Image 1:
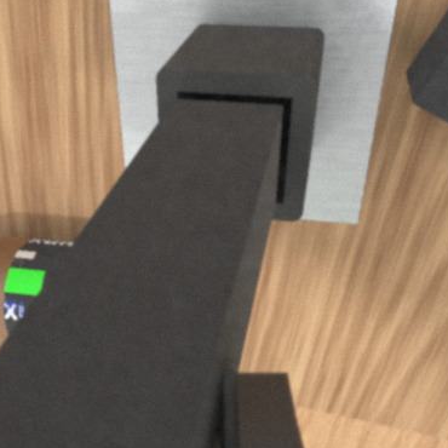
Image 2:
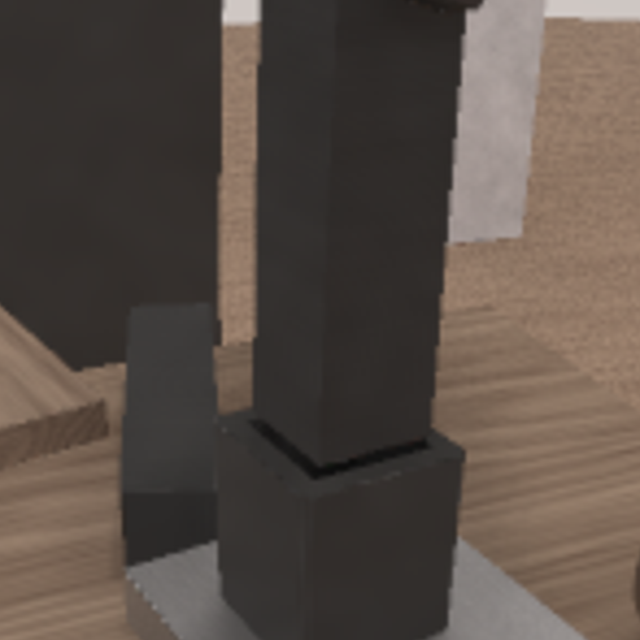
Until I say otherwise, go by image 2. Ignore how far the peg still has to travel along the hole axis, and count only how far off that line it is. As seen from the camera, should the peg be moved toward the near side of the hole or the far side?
far
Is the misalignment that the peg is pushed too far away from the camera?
No
